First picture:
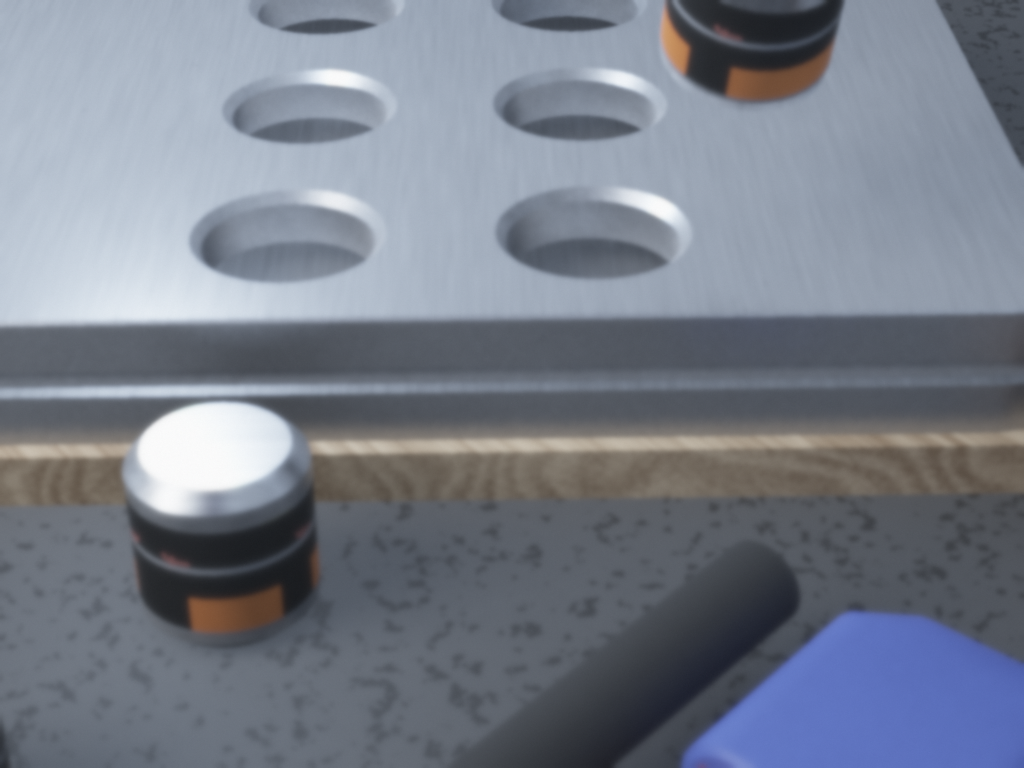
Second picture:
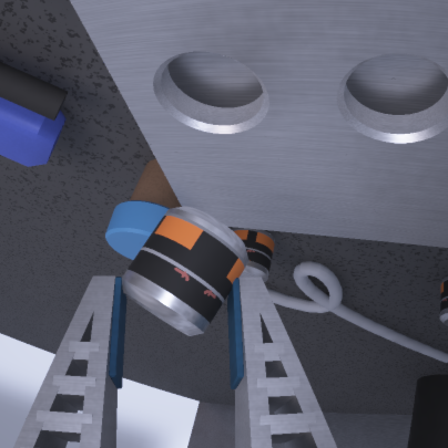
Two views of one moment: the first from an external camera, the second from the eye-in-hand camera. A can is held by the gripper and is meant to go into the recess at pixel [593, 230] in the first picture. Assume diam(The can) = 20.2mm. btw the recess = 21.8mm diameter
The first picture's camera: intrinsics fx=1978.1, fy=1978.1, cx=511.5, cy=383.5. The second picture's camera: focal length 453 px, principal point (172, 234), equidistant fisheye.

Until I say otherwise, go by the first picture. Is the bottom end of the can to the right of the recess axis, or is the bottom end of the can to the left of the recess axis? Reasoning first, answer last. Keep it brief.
Leading end at (742, 62), recess at (593, 230)
Gap along the axis ≈ 21.8 mm
Pushed straight in, it lands at (732, 224)
Its miss has a component of 138.5 px right
Scale that way ≈ 8.03 px/mm
Offset = 138.5 / 8.03 = 17.2 mm
Final answer: right
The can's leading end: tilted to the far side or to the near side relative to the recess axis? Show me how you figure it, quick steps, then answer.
If it were straight, the can would be seen about 67° from end-on
It's seen about 47° from end-on
Its tail end leans 67 - 47 = 20° to the near side, so its leading end points to the far side
Final answer: far side
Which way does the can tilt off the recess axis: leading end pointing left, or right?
left
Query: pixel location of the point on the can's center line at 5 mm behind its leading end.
(748, 31)
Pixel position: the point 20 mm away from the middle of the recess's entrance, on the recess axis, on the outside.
(595, 82)
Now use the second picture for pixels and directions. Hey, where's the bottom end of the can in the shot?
(212, 229)
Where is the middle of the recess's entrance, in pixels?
(210, 96)
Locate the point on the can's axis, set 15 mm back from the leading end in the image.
(173, 288)
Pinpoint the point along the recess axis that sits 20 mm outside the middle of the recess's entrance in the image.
(187, 174)
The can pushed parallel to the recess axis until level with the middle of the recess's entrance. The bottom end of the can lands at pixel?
(232, 148)
